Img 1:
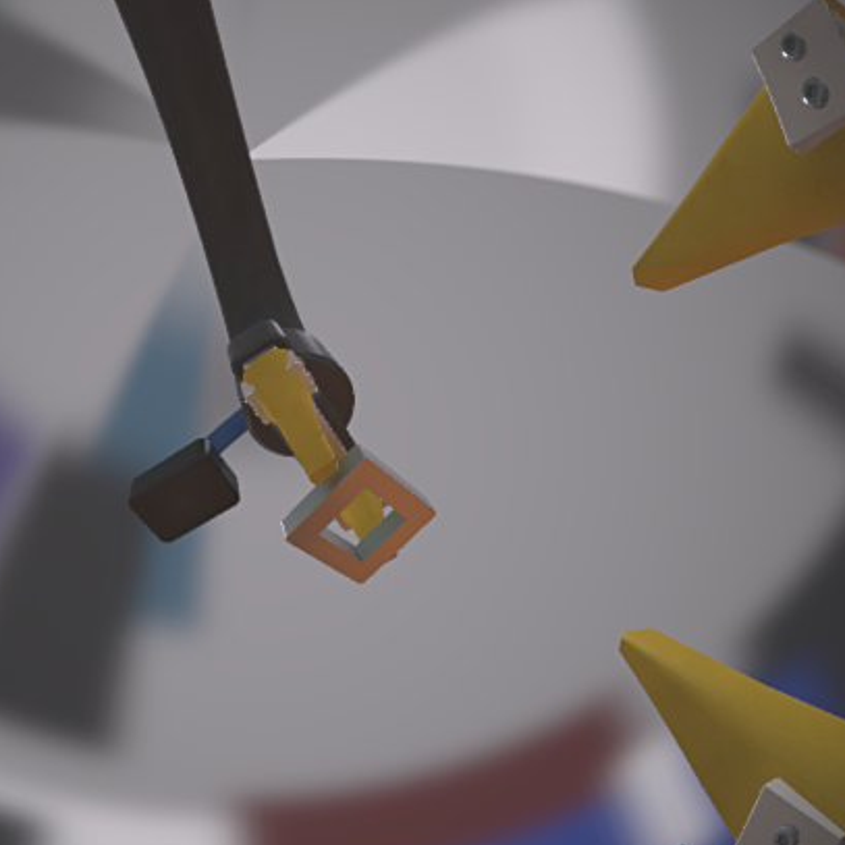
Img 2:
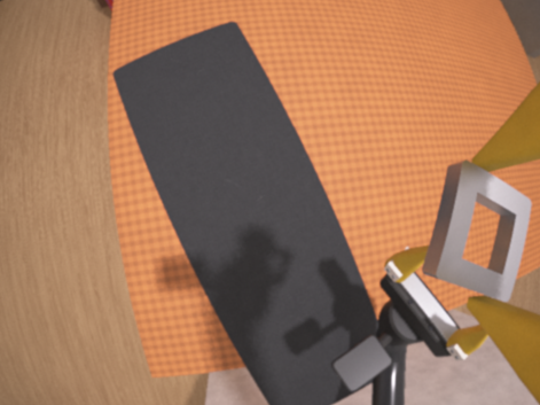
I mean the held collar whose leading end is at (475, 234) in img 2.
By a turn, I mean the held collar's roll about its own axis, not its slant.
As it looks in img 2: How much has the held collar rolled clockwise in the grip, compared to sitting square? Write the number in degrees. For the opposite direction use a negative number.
16
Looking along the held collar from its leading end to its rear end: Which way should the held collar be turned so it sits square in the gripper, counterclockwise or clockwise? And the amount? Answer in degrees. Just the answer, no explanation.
16° clockwise
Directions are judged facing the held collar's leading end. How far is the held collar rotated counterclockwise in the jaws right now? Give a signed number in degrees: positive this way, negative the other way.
16
